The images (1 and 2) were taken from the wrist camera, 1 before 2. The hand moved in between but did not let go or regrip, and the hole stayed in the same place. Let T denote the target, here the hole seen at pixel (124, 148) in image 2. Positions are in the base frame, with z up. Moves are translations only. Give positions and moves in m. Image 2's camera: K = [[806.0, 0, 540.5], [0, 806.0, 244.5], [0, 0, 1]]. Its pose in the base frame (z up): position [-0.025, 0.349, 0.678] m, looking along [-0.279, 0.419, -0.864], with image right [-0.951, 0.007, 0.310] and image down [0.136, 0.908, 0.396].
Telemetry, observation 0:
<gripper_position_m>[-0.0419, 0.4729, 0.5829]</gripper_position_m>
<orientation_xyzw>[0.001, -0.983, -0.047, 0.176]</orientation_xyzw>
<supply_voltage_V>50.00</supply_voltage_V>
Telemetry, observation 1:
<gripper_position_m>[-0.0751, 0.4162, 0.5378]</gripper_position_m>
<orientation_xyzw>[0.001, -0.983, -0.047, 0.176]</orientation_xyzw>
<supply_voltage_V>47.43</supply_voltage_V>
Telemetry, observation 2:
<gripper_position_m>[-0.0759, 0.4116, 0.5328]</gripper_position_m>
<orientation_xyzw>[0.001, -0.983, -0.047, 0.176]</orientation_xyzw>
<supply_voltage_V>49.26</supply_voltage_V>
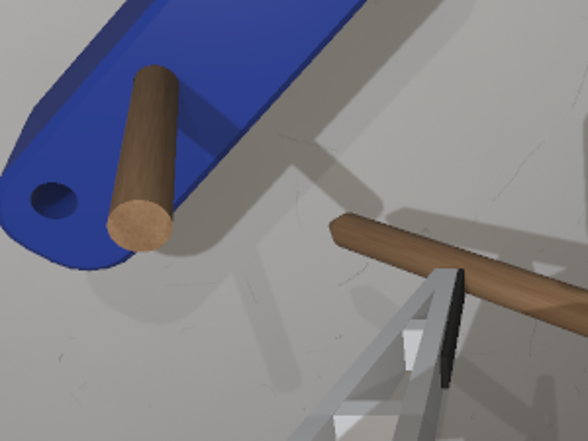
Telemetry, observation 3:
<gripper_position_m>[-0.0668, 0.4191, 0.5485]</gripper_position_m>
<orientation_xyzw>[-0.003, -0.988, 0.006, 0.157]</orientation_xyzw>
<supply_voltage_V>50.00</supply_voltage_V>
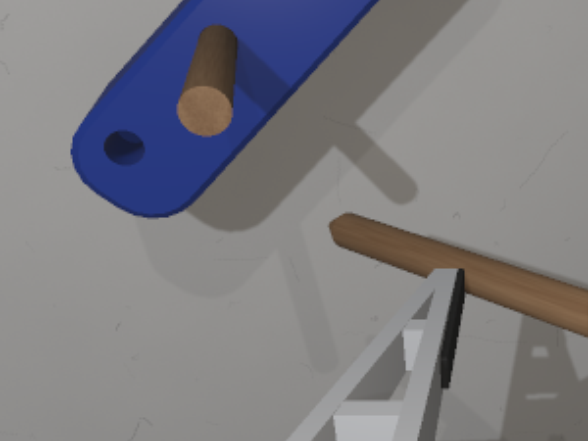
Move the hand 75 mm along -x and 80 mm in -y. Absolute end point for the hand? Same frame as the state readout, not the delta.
[-0.1418, 0.3391, 0.5485]
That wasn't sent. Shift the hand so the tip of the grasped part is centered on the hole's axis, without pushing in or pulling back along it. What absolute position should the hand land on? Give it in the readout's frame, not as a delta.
[-0.0253, 0.4028, 0.5485]
